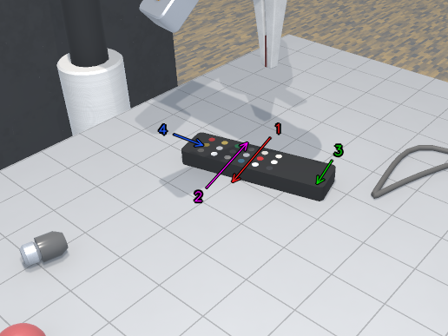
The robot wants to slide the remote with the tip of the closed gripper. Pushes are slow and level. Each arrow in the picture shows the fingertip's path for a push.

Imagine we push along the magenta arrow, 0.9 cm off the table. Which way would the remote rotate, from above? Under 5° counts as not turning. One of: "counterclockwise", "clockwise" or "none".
clockwise
